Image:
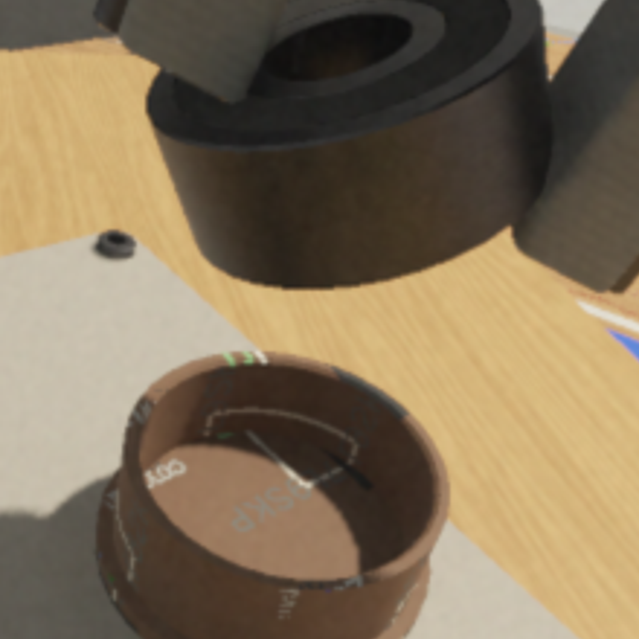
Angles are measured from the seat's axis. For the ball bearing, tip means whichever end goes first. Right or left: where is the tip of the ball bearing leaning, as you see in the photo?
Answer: right

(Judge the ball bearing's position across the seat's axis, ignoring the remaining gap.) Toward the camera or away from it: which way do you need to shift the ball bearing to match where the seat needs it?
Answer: Toward

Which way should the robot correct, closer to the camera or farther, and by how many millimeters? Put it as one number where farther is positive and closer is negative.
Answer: -2.5 mm

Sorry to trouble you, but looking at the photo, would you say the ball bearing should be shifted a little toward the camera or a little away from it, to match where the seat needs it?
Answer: toward

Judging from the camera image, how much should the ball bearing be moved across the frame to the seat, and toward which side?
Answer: 0.7 mm toward the right
